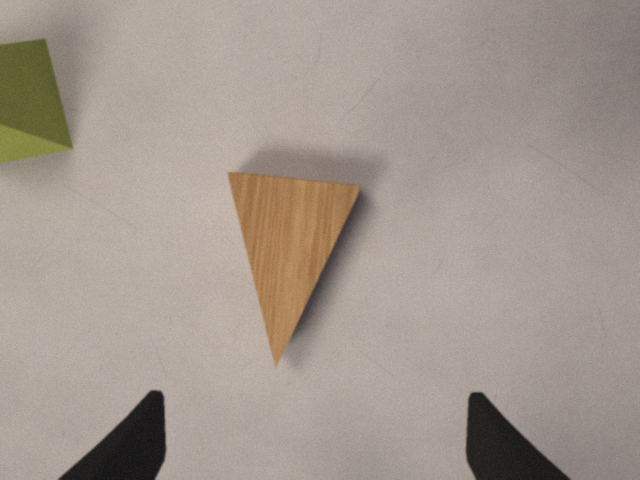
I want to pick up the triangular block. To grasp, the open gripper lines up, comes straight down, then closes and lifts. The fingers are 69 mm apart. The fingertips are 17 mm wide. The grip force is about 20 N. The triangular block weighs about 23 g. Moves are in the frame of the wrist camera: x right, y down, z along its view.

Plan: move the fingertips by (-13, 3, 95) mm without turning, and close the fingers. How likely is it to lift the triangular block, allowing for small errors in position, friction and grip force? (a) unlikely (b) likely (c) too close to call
b

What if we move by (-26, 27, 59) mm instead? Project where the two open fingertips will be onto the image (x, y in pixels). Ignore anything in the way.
(142, 437) and (340, 438)

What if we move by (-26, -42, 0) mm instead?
(52, 241) and (354, 243)
